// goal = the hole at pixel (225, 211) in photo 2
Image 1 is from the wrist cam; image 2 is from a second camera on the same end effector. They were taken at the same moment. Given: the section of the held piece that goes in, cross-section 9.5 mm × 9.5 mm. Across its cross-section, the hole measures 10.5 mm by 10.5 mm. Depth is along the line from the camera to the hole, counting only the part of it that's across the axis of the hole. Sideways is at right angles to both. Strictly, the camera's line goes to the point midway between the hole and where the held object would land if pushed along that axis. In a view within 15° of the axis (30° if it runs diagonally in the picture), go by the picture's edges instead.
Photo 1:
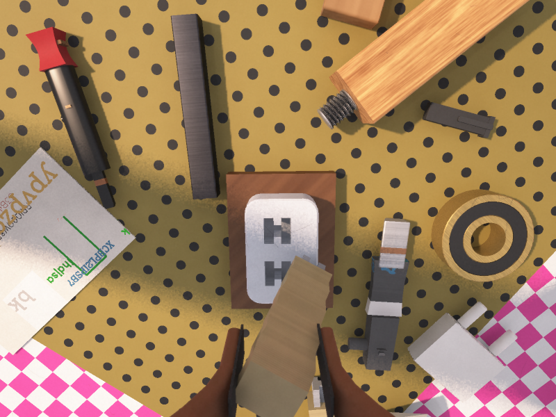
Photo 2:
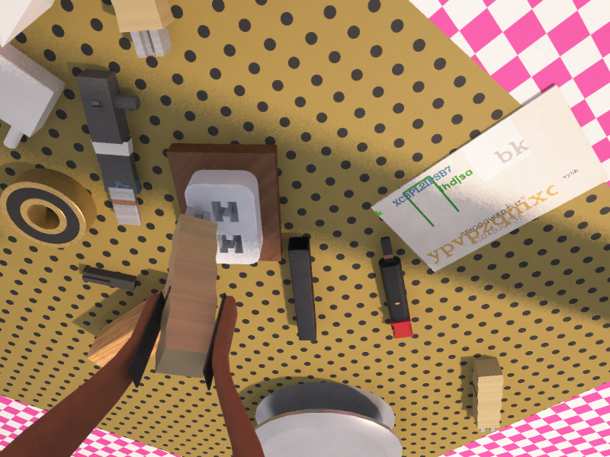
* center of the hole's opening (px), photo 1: [277, 273]
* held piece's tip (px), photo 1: [309, 269]
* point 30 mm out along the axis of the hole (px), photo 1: [277, 309]
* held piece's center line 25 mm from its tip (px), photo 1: [300, 298]
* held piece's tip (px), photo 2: [195, 217]
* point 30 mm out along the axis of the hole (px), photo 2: [209, 260]
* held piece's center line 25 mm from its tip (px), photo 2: [192, 256]
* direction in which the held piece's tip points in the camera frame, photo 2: [-0.16, -0.60, 0.78]
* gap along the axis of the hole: 1.4 mm
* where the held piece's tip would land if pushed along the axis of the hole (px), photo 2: [196, 215]
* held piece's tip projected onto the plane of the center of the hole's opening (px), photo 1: [309, 268]
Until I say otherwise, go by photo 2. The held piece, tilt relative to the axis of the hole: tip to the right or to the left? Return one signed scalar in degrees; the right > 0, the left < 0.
-10
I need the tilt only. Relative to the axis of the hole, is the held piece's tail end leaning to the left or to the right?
right
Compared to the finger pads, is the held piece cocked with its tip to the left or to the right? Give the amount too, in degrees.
12° left
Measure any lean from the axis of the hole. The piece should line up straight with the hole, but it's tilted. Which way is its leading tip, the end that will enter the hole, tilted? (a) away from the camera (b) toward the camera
a
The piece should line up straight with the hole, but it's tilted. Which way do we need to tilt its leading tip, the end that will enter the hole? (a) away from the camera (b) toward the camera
b
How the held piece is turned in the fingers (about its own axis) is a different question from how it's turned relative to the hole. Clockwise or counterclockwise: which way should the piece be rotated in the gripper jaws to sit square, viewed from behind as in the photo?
Counterclockwise
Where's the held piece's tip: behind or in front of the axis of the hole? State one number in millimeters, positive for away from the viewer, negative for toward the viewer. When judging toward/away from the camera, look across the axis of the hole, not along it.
+7.1
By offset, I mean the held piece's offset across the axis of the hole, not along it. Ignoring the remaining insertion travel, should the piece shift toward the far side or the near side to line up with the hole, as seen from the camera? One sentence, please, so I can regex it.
It should shift toward the near side.
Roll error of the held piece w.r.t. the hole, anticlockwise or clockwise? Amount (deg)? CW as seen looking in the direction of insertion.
26° clockwise
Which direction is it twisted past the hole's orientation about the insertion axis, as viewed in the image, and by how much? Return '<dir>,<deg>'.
clockwise,26
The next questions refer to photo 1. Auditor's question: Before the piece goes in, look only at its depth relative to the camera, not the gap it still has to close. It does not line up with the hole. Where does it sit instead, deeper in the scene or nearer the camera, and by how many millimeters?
Nearer the camera, 1.0 mm
